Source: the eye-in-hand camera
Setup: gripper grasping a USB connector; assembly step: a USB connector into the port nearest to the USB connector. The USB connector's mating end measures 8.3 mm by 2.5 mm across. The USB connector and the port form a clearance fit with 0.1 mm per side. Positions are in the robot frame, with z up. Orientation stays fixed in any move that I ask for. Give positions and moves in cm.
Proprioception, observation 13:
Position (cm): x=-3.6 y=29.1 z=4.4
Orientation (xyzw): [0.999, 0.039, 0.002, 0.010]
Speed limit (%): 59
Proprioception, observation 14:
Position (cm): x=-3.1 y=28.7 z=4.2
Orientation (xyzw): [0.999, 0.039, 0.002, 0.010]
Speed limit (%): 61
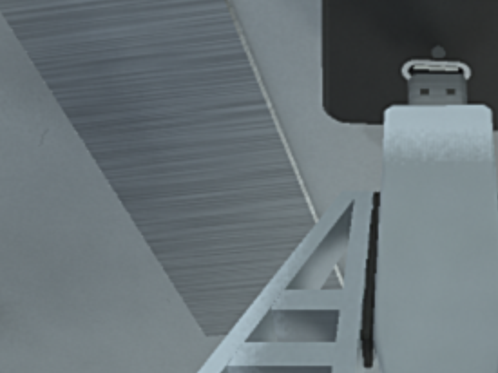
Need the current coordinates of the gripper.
x=-3.1 y=28.7 z=4.2

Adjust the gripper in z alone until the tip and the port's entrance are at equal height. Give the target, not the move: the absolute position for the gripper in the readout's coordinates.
x=-3.1 y=28.7 z=3.9

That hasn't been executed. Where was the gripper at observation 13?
x=-3.6 y=29.1 z=4.4
